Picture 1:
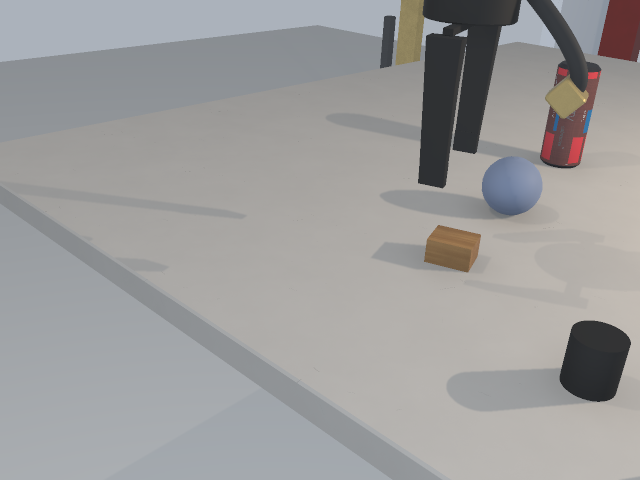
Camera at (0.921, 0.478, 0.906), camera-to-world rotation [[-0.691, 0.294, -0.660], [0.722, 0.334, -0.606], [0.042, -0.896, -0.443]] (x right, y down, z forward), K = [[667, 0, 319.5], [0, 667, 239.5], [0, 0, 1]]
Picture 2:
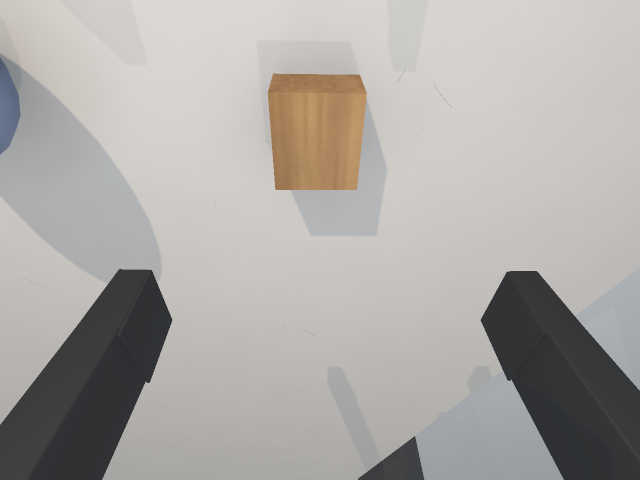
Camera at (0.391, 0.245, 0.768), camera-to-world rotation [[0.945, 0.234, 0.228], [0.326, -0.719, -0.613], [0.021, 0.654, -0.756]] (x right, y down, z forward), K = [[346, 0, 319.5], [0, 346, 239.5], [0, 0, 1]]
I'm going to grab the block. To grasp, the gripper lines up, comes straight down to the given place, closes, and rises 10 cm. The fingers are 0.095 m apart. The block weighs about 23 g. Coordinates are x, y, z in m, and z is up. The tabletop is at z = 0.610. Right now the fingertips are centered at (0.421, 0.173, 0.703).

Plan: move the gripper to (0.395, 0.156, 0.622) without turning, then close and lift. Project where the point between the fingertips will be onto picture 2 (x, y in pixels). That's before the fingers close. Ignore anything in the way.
(259, 176)

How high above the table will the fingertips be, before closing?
0.012 m

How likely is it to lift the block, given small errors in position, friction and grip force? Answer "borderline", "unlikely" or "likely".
borderline

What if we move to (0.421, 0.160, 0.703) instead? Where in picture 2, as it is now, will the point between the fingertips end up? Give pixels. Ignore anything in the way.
(316, 321)

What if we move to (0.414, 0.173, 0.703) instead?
(306, 291)
